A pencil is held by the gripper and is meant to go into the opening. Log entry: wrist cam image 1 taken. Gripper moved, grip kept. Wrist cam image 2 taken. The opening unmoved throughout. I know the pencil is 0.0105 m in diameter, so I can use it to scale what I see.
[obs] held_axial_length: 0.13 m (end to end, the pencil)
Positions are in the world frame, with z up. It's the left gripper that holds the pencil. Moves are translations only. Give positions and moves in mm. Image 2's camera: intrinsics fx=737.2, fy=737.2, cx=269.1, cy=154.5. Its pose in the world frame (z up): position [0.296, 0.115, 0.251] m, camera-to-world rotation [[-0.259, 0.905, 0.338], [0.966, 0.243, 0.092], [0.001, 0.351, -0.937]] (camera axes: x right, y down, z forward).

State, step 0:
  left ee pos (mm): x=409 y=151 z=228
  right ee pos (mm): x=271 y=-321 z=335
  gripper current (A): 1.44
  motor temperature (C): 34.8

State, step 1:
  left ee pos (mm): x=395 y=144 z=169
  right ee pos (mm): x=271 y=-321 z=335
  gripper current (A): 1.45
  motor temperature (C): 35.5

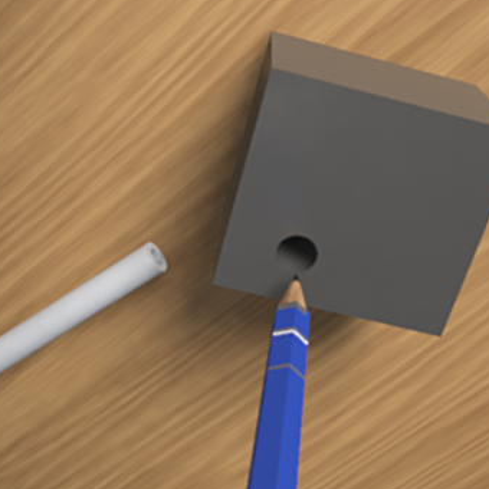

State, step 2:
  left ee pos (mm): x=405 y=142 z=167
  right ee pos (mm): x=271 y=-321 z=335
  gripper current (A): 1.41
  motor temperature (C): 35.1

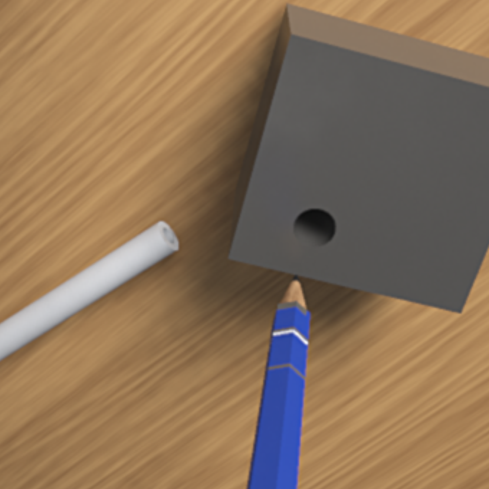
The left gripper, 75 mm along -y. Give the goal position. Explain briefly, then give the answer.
Now at x=405 y=142 z=167
Move by x=0 y=-75 z=0
x: 405 + 0 = 405
y: 142 - 75 = 67
z: 167 + 0 = 167
Answer: x=405 y=67 z=167

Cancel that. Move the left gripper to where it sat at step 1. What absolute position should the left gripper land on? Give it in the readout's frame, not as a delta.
x=395 y=144 z=169

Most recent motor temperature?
35.1 C
